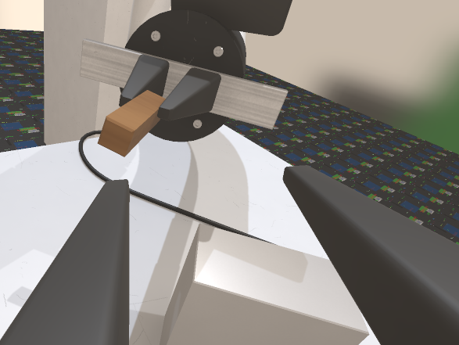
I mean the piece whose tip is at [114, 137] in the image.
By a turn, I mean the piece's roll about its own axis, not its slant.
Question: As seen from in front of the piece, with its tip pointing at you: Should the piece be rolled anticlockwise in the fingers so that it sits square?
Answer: Yes
